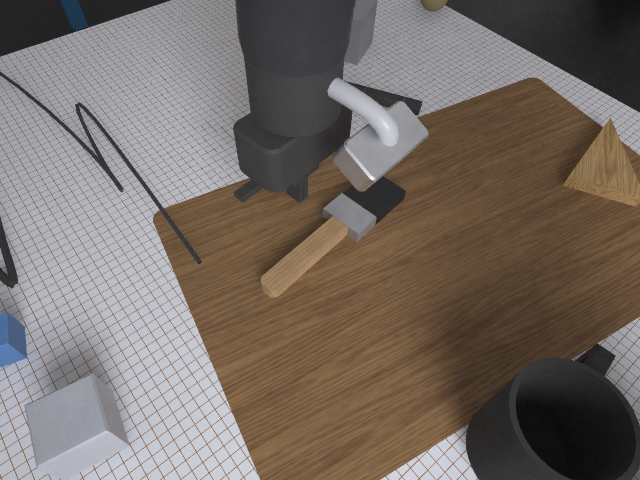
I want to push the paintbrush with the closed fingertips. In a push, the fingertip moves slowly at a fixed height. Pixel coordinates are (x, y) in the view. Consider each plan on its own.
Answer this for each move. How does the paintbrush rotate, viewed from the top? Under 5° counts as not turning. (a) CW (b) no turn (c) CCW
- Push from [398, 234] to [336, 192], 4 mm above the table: c
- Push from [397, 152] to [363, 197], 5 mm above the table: b
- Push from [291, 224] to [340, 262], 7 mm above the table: c
